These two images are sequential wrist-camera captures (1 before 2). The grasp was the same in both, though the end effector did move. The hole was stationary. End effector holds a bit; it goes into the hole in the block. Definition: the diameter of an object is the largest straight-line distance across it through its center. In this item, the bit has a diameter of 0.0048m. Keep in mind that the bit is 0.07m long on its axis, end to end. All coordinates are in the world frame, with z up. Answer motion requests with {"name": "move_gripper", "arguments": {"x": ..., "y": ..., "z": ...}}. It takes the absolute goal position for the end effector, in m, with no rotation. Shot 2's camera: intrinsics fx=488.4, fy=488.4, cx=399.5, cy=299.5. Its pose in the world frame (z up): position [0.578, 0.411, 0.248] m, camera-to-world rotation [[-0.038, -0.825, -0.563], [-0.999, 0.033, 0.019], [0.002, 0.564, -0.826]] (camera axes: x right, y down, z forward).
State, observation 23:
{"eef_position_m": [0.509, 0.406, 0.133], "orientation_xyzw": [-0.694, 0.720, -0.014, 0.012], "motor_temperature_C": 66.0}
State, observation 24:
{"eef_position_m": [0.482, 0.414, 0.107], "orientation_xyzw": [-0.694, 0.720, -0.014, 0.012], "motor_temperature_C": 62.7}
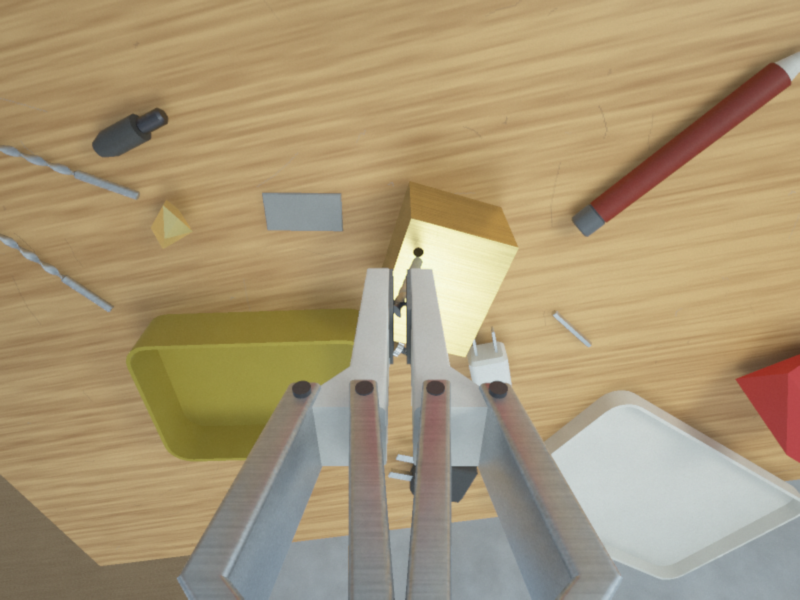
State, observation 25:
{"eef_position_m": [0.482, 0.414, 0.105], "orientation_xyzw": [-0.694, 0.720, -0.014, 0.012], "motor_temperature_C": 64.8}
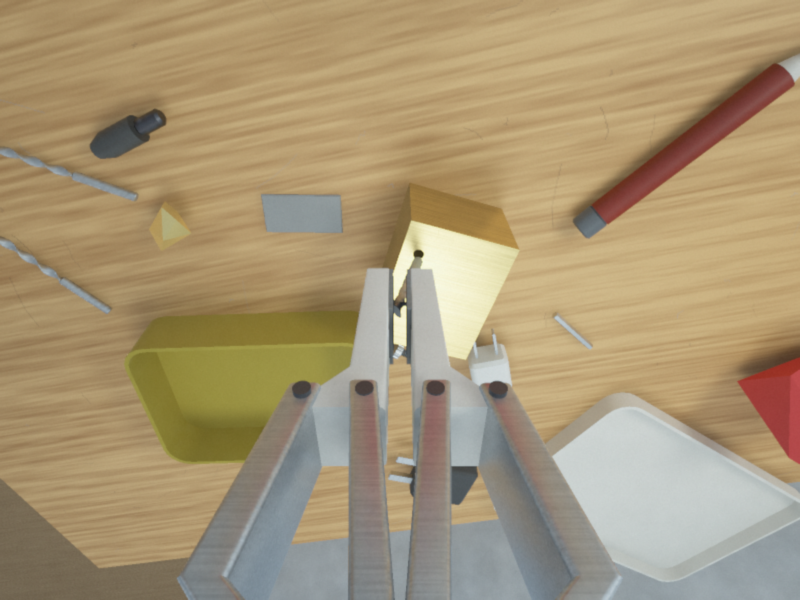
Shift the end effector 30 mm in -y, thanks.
{"name": "move_gripper", "arguments": {"x": 0.482, "y": 0.384, "z": 0.105}}

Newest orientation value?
[-0.694, 0.720, -0.014, 0.012]
